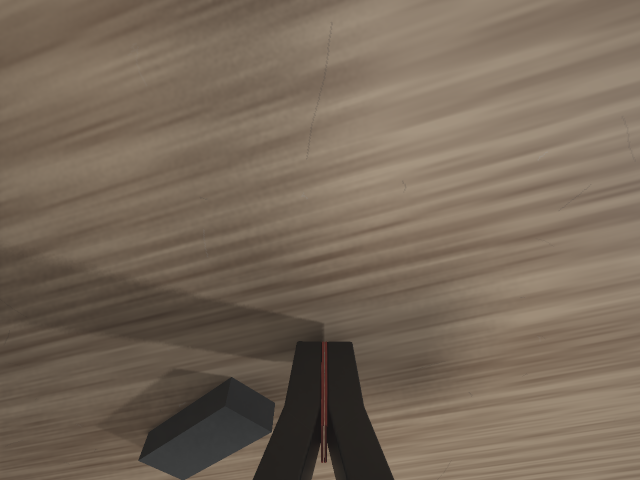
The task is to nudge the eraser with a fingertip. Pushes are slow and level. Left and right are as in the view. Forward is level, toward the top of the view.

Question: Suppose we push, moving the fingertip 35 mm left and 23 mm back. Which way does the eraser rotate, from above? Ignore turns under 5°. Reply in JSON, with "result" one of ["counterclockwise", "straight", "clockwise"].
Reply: {"result": "counterclockwise"}
